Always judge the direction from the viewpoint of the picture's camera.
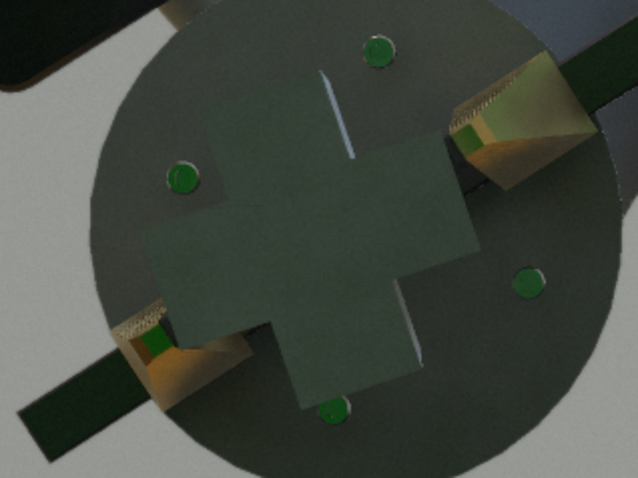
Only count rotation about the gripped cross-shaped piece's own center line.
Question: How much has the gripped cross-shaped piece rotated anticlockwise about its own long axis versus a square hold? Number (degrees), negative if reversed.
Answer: -14
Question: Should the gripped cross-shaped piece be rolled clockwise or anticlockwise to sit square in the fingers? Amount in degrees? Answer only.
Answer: anticlockwise, 14°
